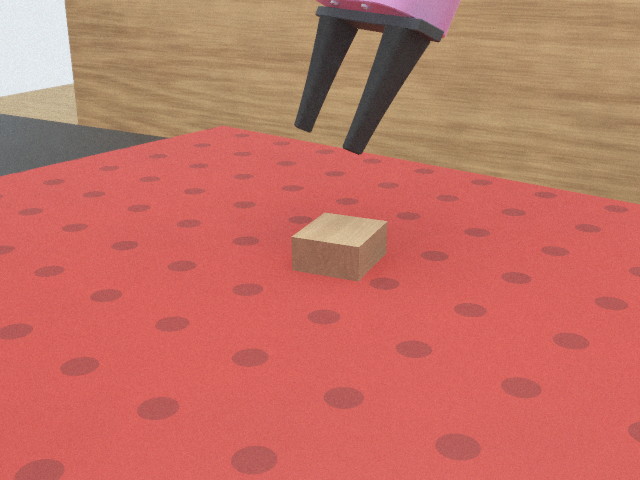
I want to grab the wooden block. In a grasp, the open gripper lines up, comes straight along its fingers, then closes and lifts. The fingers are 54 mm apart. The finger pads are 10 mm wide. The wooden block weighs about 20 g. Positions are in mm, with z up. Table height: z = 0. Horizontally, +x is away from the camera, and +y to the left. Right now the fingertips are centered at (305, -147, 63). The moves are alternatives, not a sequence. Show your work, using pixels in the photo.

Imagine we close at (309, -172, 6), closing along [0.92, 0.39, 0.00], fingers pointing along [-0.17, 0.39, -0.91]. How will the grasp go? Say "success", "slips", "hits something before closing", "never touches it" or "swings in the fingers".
Open fingertips: (348, 220) and (390, 249)
Their height above the table: 6 mm
Way in: clear.
The fingers overlap it by 13 mm from their tips.
They meet a corner or a slope.
That's too steep for friction to hold.
Answer: slips

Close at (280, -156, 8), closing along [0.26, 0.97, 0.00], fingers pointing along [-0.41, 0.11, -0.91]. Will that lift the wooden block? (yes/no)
Open fingertips: (294, 245) and (389, 254)
Their height above the table: 8 mm
Way in: clear.
The fingers overlap it by 15 mm from their tips.
Width at the pads: 40 mm
Once gripped, the pads press on it about 10° from head-on.
Weight: about 20 g
Center of mass: (340, 245)
The pads can hold that.
Answer: yes

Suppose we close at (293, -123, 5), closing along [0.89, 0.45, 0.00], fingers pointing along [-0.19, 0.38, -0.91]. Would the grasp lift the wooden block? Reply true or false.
Open fingertips: (264, 231) and (303, 261)
Their height above the table: 5 mm
Way in: a finger hits the wooden block at (323, 237).
Answer: false

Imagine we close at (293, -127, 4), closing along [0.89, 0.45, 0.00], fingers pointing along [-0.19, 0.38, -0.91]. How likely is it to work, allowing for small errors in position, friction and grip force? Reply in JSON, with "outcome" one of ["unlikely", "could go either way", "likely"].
Open fingertips: (271, 233) and (310, 263)
Their height above the table: 4 mm
Way in: a finger hits the wooden block at (332, 236).
Answer: {"outcome": "unlikely"}

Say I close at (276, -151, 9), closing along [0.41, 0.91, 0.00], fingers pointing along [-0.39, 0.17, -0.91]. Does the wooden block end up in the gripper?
Open fingertips: (288, 242) and (379, 256)
Their height above the table: 9 mm
Way in: clear.
The fingers overlap it by 13 mm from their tips.
Width at the pads: 38 mm
Once gripped, the pads press on it head-on.
Weight: about 20 g
Center of mass: (340, 245)
The pads can hold that.
Answer: Yes

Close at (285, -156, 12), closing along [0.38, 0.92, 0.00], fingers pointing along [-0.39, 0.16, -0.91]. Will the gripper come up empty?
Open fingertips: (298, 232) and (389, 245)
Their height above the table: 12 mm
Way in: clear.
The fingers overlap it by 10 mm from their tips.
Width at the pads: 38 mm
Once gripped, the pads press on it head-on.
Weight: about 20 g
Center of mass: (340, 245)
The pads can hold that.
Answer: No

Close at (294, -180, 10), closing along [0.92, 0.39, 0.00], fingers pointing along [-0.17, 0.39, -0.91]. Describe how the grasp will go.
Open fingertips: (362, 222) and (406, 253)
Their height above the table: 10 mm
Way in: clear.
The fingers overlap it by 9 mm from their tips.
They meet a corner or a slope.
That's too steep for friction to hold.
Answer: It slips out as the fingers close.

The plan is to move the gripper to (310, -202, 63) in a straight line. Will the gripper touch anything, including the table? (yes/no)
Path of the gripper's tip: (325, 140) to (424, 138)
Height above the table: 63 mm to 63 mm
Nothing is in the way.
Answer: no
